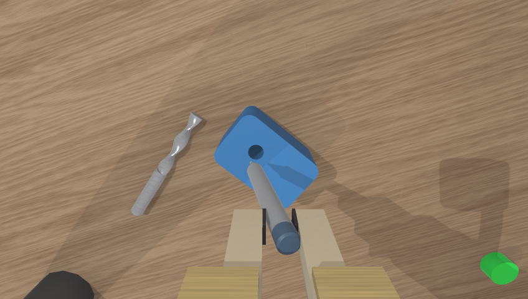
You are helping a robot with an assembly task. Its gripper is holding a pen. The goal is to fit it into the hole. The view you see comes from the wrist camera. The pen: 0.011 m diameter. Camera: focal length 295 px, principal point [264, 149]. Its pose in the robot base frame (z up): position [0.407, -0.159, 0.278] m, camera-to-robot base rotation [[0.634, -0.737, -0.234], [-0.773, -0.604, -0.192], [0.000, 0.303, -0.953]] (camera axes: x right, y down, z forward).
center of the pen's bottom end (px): [250, 162]
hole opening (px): [255, 152]
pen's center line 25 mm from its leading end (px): [256, 174]
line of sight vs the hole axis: 18°
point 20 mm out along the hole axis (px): [255, 160]
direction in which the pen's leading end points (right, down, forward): [-0.19, -0.29, 0.94]
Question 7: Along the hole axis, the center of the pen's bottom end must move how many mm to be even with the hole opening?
Unclear at this size: probably 17 to 42 mm. A closer look would help.
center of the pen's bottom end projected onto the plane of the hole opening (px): [252, 152]
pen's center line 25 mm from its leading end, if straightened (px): [249, 174]
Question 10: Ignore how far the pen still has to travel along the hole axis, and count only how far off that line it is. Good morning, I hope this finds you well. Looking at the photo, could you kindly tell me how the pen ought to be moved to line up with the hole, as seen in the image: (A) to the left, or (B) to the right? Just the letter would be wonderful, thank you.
B
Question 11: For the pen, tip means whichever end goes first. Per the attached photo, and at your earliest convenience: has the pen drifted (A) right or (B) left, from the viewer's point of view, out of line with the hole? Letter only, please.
B
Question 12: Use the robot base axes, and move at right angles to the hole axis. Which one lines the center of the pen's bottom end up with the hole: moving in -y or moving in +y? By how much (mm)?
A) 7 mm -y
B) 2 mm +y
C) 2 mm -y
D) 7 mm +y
C
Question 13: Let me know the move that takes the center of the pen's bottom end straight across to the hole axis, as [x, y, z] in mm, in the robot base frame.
[2.1, -2.4, 0.0]
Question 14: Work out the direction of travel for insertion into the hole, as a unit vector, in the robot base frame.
[0.00, 0.00, -1.00]
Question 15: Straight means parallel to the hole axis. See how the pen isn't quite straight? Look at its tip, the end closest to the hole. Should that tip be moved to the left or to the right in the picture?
Right
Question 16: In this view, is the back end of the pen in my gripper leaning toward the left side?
No
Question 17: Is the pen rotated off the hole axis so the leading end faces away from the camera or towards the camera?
away
